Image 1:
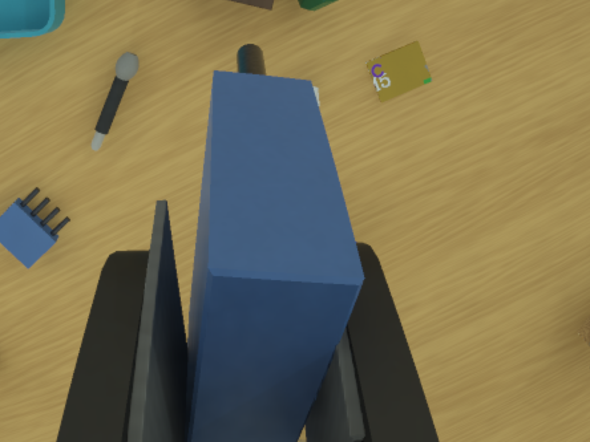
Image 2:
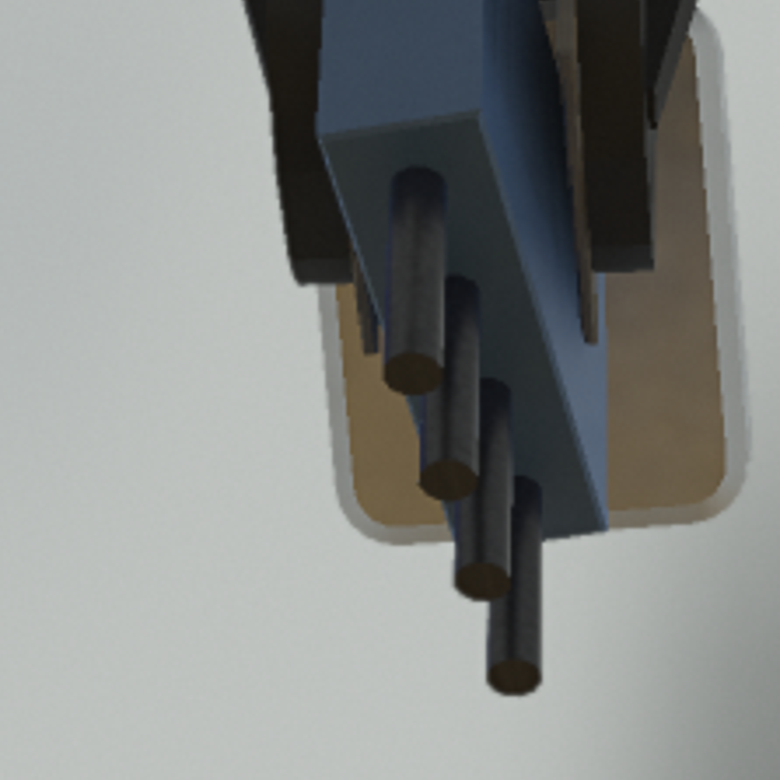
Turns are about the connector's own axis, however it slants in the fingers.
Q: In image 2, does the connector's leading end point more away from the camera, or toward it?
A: Toward

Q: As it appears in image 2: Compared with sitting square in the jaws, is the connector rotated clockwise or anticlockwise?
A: Anticlockwise
